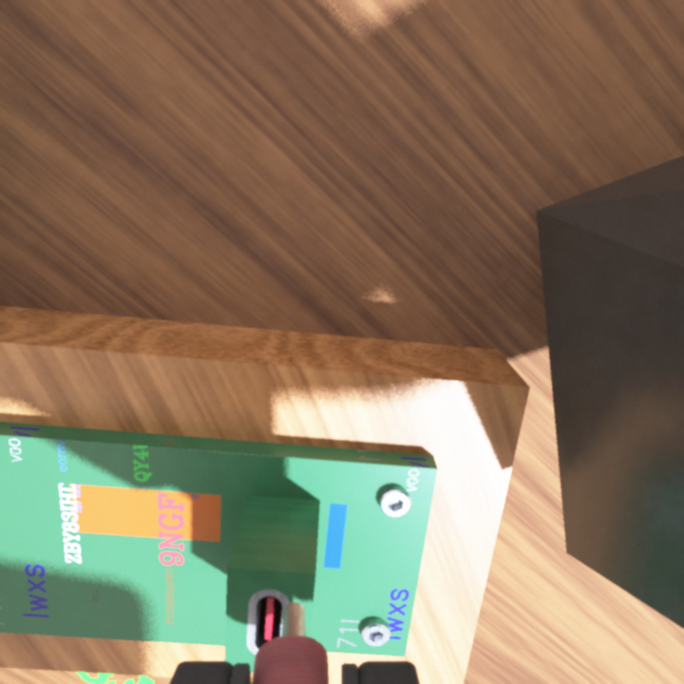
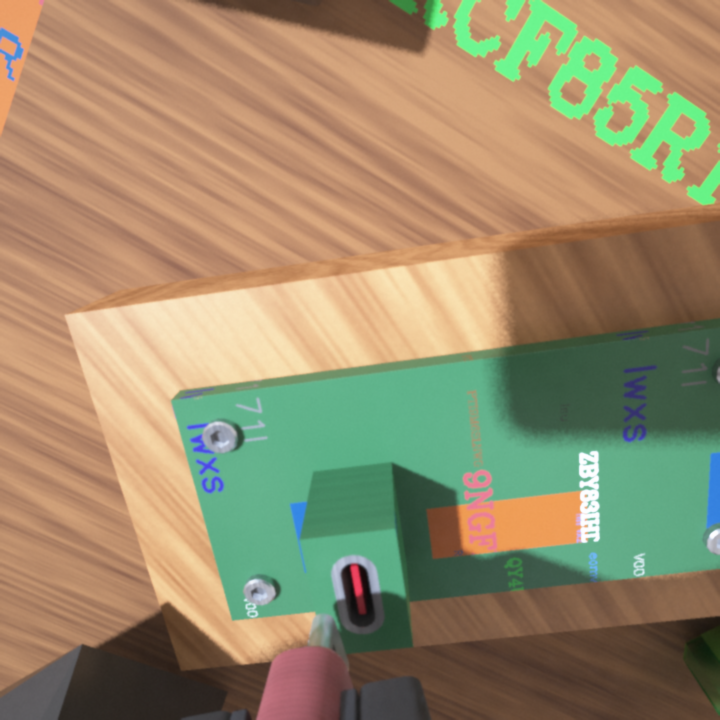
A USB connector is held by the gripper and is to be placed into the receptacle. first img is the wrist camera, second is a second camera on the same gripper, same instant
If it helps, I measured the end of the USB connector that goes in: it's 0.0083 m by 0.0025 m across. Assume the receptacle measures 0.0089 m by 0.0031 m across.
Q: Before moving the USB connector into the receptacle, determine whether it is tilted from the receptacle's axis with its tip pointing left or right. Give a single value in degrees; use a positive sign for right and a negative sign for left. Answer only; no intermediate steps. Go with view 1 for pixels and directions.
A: -3.0
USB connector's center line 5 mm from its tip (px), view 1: (293, 668)
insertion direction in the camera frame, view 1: [-0.01, -0.32, 0.95]
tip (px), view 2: (331, 642)

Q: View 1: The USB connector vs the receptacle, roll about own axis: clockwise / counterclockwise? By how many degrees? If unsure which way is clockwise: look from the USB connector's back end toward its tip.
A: counterclockwise, 5.5°
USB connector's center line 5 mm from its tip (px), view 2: (324, 682)
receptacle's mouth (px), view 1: (268, 624)
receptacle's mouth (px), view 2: (358, 595)
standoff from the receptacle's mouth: 3 mm
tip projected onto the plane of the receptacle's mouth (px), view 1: (297, 607)
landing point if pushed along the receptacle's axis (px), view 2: (333, 619)

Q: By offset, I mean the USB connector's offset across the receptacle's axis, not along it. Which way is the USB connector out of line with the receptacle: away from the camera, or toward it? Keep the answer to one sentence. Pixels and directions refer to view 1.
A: It is out of line toward the camera.

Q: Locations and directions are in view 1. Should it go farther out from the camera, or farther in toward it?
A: Farther out from the camera, 3 mm.

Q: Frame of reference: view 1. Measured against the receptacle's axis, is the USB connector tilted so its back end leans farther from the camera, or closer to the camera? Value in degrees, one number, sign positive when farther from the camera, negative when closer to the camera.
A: 0.0
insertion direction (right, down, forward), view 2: [0.01, -0.32, 0.95]
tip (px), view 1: (294, 628)
